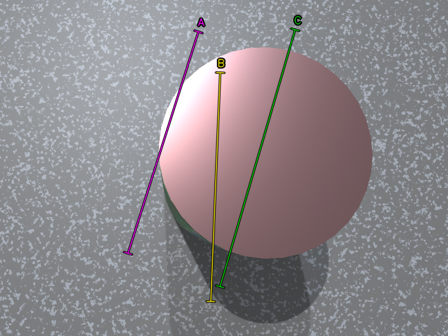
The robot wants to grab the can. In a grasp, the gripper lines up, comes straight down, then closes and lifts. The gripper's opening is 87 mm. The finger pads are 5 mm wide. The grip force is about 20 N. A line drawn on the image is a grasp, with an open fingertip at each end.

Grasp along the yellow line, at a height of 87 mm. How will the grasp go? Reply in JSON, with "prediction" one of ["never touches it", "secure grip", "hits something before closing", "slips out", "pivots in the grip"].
{"prediction": "secure grip"}
